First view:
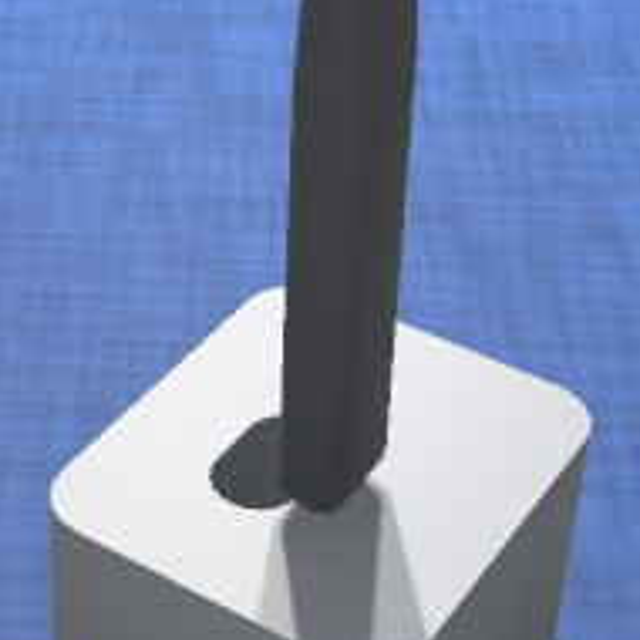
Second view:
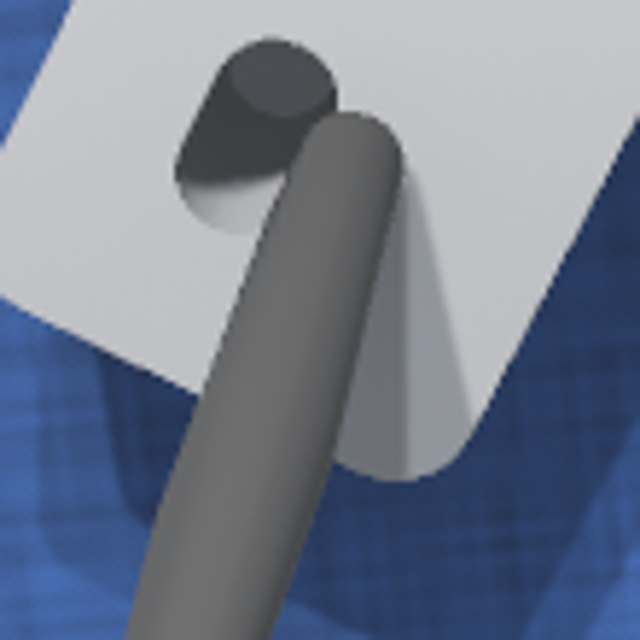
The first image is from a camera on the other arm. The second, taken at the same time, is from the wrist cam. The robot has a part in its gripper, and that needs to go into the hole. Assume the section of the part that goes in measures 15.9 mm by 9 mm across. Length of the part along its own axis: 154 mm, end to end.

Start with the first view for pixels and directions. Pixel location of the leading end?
(331, 486)

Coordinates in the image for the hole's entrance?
(272, 461)

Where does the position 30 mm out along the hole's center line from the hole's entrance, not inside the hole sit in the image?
(285, 254)

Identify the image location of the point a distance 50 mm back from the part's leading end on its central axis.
(351, 127)

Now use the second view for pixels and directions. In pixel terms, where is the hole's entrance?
(256, 137)

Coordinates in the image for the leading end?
(339, 181)

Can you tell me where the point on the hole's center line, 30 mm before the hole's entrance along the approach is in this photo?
(208, 256)

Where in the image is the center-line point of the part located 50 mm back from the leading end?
(260, 435)

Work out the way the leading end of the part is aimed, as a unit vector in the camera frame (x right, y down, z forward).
[0.03, -0.17, 0.98]

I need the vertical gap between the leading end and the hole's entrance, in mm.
0.3 mm

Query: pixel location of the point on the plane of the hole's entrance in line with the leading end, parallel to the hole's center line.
(339, 180)

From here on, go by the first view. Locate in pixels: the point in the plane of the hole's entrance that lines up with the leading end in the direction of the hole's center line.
(331, 488)

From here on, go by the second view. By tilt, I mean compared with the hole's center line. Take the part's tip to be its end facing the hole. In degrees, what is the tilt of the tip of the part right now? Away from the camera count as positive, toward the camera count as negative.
-2°

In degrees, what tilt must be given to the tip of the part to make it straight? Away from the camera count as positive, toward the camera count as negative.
+2°

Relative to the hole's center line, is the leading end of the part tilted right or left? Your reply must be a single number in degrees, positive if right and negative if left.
0

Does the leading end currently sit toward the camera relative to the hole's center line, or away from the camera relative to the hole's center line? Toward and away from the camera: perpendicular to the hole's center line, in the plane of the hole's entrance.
away

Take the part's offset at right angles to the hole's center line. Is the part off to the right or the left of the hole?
It's off to the right.

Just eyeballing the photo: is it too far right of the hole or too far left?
It's too far right.
